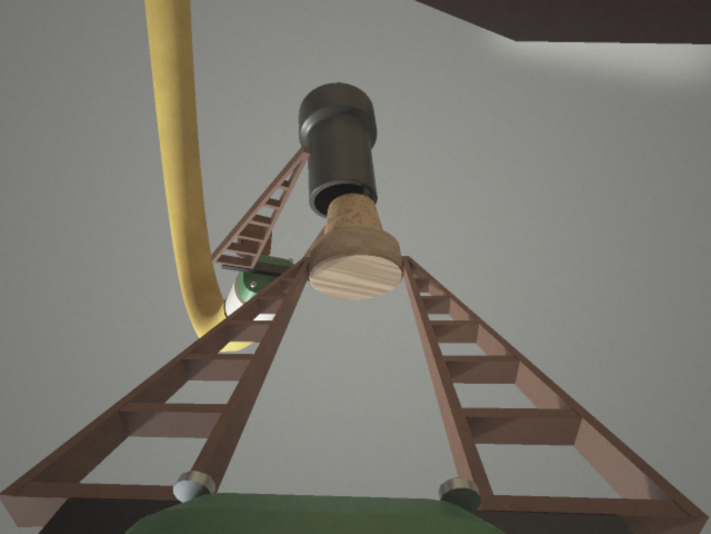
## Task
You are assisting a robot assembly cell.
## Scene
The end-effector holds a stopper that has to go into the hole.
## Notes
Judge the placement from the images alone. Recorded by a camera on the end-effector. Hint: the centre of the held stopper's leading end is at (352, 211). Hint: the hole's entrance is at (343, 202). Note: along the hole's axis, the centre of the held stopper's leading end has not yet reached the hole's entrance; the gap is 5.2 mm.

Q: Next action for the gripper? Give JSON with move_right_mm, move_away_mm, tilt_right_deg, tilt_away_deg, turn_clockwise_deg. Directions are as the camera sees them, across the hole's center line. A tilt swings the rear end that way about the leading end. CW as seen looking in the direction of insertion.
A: {"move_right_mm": -4.4, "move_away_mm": -1.4, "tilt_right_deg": 1, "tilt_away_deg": 8, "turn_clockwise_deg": 0}
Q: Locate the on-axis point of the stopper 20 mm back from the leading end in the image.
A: (354, 239)
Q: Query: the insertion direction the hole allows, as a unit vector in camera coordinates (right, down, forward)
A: [-0.08, -0.91, 0.40]
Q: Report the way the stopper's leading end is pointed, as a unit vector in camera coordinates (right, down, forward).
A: [-0.05, -0.85, 0.52]
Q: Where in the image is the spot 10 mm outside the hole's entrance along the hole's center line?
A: (344, 217)
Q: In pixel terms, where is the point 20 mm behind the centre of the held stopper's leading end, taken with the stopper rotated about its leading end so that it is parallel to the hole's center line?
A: (355, 242)
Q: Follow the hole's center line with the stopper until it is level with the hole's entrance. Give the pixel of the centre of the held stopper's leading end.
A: (351, 203)
